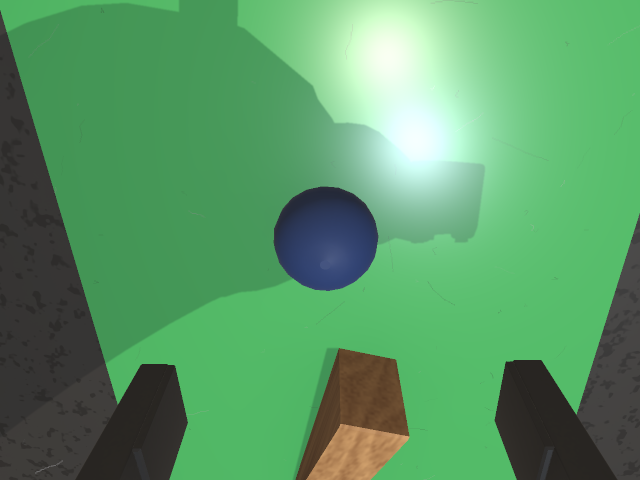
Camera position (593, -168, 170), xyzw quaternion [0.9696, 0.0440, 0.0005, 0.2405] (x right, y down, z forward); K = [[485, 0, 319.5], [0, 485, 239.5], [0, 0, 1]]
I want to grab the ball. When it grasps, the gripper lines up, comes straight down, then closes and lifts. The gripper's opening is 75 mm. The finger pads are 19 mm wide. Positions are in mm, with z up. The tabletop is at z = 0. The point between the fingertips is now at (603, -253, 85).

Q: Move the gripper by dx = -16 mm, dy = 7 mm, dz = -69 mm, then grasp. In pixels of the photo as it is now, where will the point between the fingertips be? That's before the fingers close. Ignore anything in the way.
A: (294, 230)

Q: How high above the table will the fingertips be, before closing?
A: 17 mm

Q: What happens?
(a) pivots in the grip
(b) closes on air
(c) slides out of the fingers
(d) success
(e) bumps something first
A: d

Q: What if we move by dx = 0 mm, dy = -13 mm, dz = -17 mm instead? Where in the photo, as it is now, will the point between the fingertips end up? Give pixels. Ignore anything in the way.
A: (333, 382)

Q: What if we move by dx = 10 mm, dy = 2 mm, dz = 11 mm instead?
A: (386, 425)

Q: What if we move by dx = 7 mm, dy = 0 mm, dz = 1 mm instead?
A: (367, 398)

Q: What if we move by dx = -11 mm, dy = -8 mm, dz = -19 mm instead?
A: (294, 360)

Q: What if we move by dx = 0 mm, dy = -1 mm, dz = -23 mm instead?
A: (337, 334)

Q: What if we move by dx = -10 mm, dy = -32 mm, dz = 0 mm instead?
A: (288, 477)
